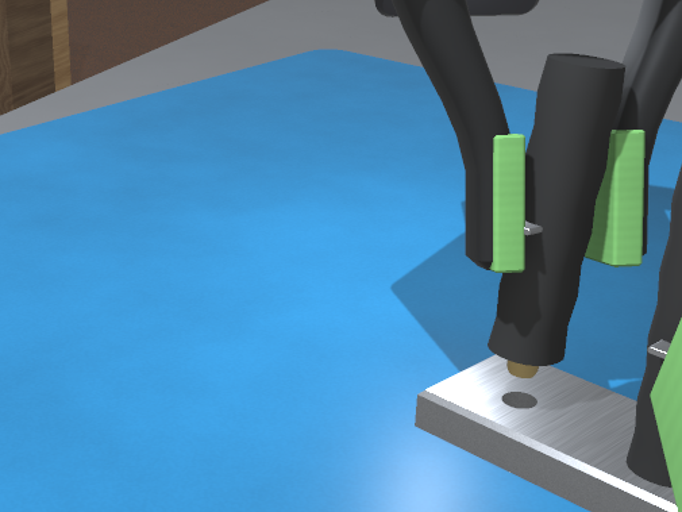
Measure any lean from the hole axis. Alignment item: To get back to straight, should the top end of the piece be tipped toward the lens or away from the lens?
The top end should be tipped 5.1° toward the lens.

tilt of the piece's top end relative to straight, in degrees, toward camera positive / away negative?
-5.1°

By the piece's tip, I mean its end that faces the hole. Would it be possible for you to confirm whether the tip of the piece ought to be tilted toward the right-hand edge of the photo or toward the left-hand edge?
It ought to be tilted toward the right-hand edge.

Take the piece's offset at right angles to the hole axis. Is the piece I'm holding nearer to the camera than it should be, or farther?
It's farther than it should be.

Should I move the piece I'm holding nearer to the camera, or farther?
I should move it nearer.
